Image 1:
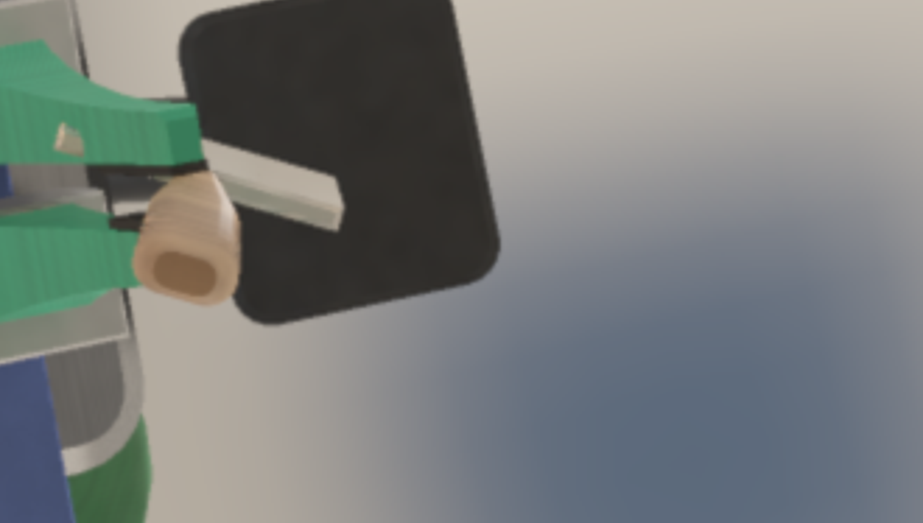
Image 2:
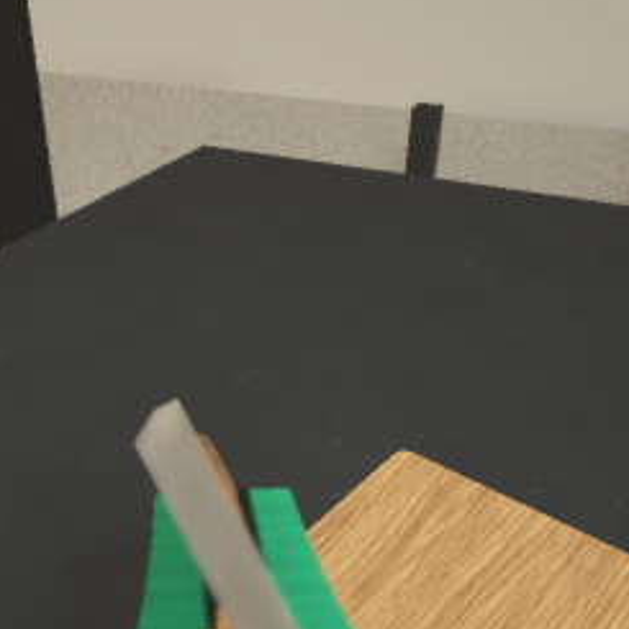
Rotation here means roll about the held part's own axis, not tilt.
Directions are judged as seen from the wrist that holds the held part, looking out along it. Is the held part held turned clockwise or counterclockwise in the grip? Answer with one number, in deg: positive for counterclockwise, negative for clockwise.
25.5
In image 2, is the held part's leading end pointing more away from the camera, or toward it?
Away
